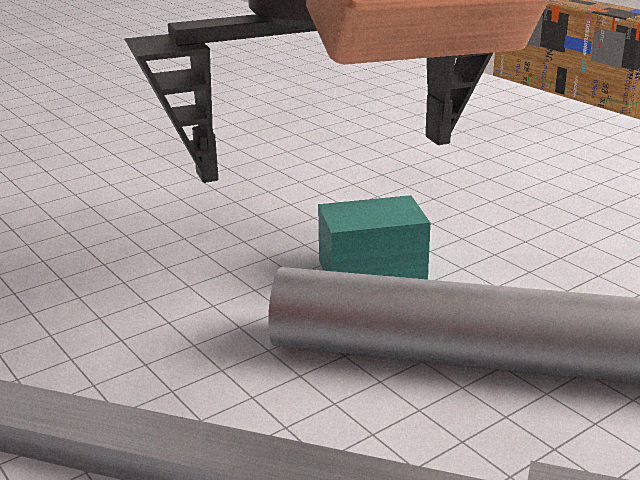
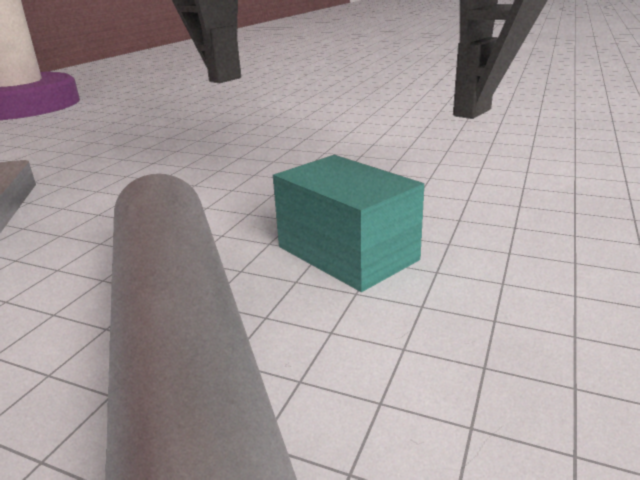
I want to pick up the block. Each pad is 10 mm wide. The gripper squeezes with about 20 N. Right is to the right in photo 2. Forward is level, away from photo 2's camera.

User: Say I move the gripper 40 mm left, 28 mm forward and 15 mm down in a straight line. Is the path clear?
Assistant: Yes
